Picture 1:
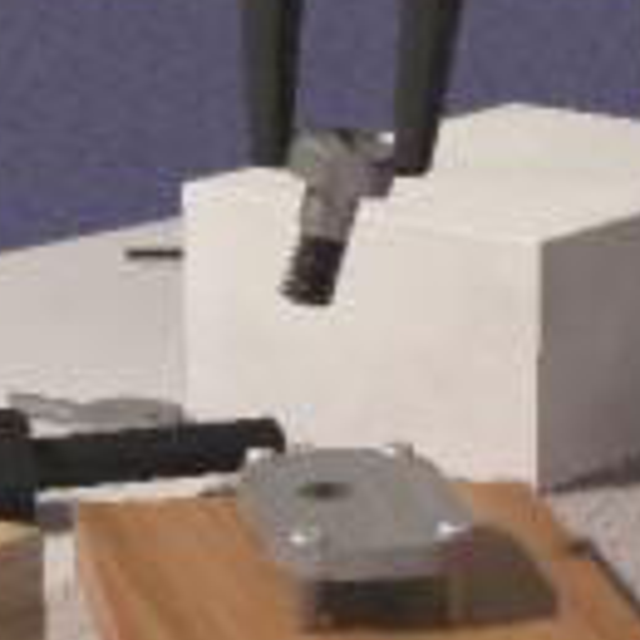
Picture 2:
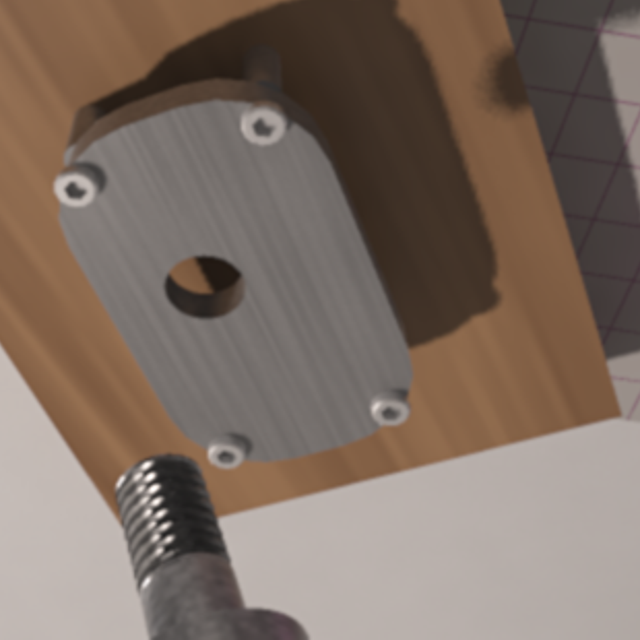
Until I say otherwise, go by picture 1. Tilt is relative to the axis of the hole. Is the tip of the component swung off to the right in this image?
No.
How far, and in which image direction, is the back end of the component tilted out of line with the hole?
15° to the right
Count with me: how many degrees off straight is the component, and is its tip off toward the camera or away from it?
5 degrees, away from the camera.
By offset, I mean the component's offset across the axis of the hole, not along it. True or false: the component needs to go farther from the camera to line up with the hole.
False
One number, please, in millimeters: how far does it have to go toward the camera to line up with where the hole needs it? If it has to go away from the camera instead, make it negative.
+2.0 mm
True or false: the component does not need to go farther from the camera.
True
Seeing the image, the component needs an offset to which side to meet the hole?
The right
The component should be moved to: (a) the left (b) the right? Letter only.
b
